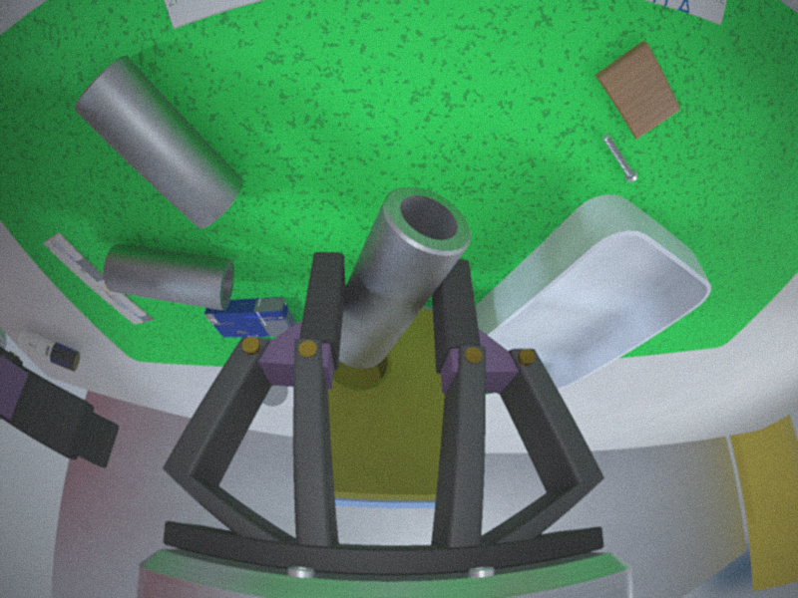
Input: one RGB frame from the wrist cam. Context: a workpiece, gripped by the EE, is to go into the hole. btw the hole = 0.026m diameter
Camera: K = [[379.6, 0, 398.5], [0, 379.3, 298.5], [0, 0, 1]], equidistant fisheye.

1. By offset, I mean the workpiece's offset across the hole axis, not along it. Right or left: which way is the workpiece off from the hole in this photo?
It's off to the left.

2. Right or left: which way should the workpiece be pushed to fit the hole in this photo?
It should be pushed to the right.

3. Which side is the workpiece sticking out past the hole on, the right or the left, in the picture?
left

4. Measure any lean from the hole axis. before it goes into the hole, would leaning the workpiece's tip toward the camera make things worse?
yes

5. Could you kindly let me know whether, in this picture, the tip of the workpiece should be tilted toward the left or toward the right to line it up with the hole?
The tip should be tilted toward the right.

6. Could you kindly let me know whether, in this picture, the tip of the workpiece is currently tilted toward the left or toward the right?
The tip is tilted toward the left.
